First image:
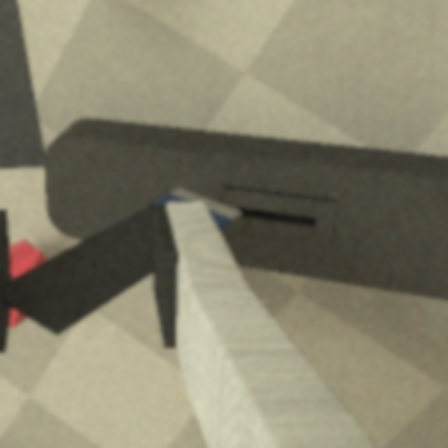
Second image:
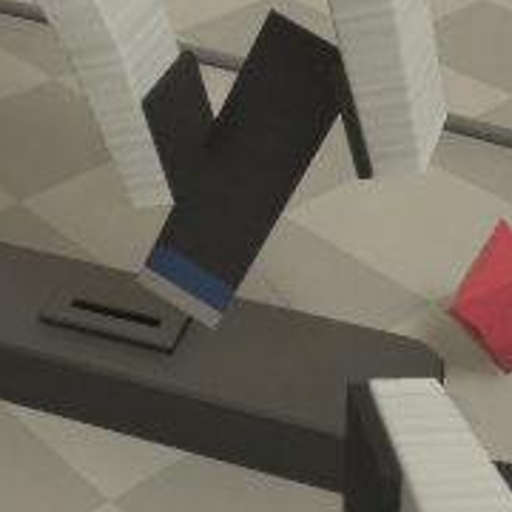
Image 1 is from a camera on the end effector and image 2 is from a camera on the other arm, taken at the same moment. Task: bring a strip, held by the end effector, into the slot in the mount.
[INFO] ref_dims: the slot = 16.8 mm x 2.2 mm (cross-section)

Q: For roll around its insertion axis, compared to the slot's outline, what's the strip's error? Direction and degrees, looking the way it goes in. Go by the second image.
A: Clockwise 4°
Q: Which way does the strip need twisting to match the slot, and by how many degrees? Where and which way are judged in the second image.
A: Counterclockwise, 4°
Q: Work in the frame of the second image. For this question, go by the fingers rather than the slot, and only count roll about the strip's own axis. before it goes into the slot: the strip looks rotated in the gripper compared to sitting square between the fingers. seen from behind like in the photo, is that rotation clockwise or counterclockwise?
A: clockwise
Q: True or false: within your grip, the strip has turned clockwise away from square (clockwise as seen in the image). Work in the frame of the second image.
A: True
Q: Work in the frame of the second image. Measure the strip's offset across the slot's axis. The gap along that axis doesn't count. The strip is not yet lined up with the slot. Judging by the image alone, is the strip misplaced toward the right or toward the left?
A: Toward the right
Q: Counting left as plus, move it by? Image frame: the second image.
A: 10 mm
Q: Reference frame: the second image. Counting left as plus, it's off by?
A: -10 mm
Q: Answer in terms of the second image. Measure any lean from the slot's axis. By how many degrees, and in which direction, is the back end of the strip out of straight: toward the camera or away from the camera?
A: 10°, toward the camera
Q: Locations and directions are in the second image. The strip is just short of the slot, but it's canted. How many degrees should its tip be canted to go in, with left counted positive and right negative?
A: -19°
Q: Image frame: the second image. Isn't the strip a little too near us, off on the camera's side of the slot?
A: Yes
